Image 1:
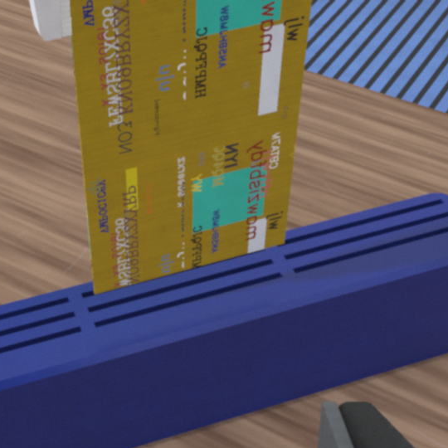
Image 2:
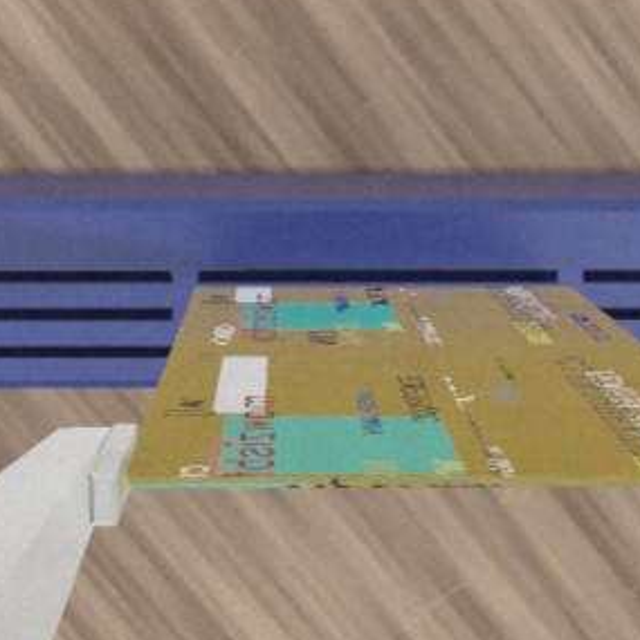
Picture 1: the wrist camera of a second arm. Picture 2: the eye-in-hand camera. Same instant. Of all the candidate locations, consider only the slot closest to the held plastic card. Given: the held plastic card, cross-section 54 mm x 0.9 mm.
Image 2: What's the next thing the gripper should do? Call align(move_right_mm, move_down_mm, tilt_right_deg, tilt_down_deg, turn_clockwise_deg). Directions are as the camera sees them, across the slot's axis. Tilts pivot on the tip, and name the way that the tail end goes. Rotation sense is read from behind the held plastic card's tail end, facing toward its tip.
align(0.0, 0.0, 0, 0, 0)
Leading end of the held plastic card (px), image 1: (190, 267)
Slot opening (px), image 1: (190, 299)
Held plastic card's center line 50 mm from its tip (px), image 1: (193, 109)
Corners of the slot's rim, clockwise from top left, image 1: (94, 322), (278, 272), (281, 277), (97, 327)
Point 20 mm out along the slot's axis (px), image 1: (191, 245)
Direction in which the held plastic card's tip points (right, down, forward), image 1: [0.03, 0.68, 0.73]
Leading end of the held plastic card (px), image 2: (383, 290)
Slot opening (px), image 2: (377, 276)
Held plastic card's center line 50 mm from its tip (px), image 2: (419, 373)
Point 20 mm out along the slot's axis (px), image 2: (387, 300)
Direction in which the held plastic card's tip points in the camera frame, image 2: [-0.01, -0.12, 0.99]
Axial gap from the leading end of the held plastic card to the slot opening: 12.0 mm
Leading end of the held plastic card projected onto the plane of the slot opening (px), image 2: (377, 276)
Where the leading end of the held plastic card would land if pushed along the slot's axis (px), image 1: (190, 299)
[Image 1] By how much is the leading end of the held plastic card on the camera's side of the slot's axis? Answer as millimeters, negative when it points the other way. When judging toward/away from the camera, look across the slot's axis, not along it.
0.0
